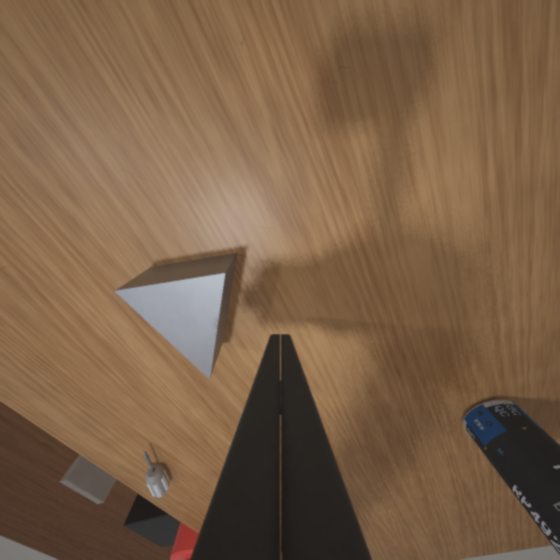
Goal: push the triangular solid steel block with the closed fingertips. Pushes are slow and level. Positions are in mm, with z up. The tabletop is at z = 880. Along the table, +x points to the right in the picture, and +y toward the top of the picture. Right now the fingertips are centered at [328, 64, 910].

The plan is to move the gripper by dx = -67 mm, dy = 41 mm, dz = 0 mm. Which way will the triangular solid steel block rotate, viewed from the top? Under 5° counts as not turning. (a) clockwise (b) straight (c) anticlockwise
c

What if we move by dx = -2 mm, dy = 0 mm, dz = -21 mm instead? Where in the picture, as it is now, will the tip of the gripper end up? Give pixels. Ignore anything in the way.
[277, 317]

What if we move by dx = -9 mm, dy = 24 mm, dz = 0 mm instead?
[266, 305]

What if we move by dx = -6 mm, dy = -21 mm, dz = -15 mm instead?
[272, 345]

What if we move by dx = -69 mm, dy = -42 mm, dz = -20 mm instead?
[197, 360]

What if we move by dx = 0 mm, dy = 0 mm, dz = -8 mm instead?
[280, 327]
